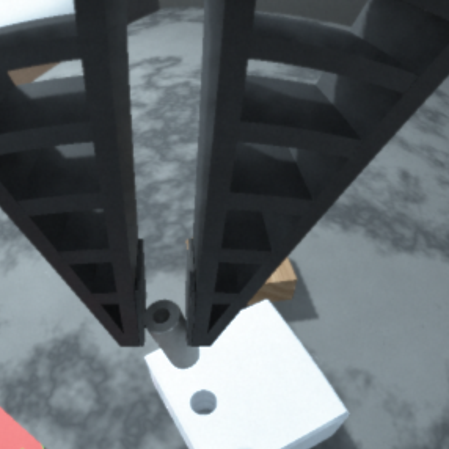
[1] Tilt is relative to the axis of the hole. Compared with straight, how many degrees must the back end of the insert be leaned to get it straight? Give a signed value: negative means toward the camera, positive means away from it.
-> +4°
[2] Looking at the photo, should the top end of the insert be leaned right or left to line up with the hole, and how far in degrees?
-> Right, 9°
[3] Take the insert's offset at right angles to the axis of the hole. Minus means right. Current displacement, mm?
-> 4.2 mm
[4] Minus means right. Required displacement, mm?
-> -4.2 mm
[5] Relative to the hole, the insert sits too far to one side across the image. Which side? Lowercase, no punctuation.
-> left
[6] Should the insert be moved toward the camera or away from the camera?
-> toward the camera
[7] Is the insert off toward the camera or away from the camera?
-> away from the camera
